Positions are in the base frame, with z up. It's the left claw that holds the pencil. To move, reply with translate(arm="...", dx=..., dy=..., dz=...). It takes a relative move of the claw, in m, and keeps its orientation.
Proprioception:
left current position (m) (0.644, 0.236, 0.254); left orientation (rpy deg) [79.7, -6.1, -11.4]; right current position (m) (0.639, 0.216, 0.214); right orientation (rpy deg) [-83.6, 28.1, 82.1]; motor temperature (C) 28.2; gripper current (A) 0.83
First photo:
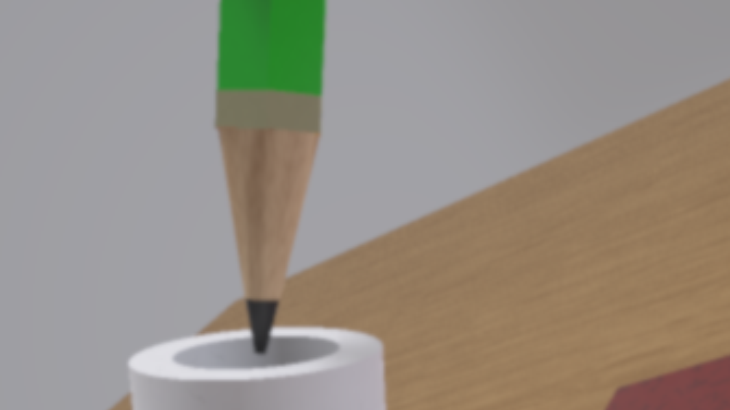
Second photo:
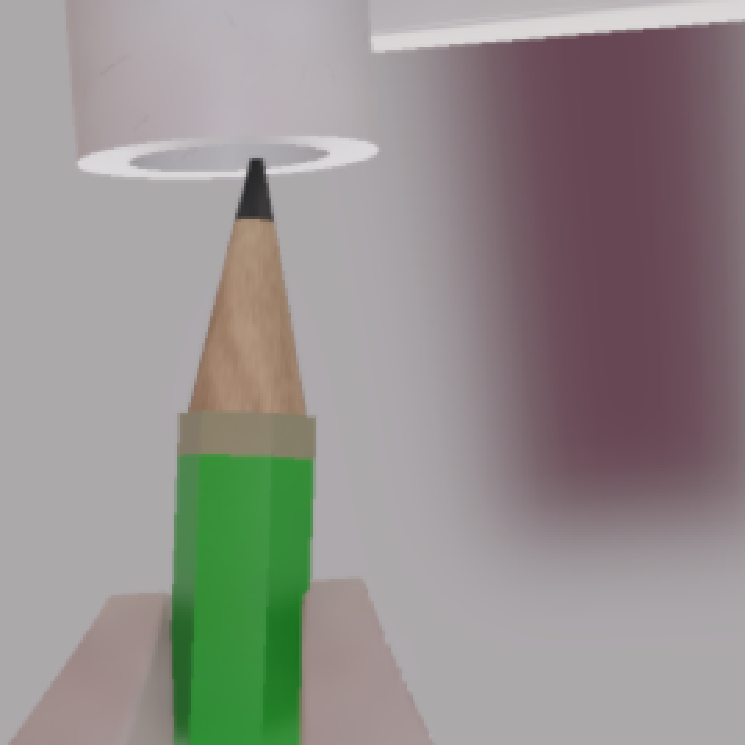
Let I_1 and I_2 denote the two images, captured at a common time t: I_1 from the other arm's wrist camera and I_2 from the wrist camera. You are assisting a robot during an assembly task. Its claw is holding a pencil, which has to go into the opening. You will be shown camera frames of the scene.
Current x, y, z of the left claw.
(0.644, 0.236, 0.254)
